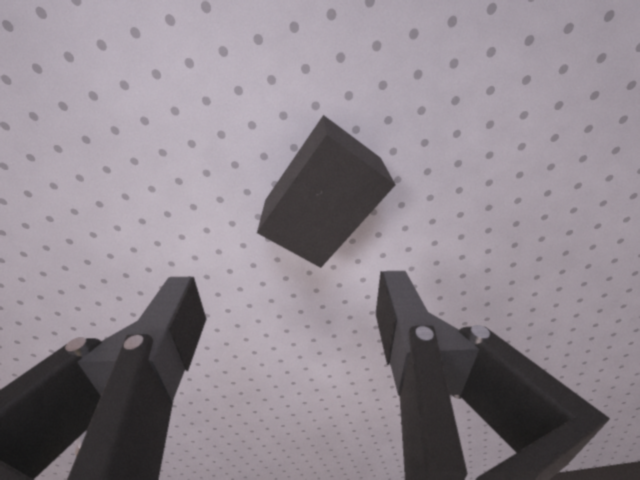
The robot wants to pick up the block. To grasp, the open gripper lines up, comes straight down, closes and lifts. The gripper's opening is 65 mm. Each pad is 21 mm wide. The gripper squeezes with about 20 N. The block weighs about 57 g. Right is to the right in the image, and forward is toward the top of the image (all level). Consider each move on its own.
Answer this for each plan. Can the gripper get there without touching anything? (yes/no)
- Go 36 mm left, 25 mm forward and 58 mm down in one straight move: no
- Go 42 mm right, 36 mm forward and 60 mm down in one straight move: no
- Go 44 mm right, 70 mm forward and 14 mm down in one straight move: yes
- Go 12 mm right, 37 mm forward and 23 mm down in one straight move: yes
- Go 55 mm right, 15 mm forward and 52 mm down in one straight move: no
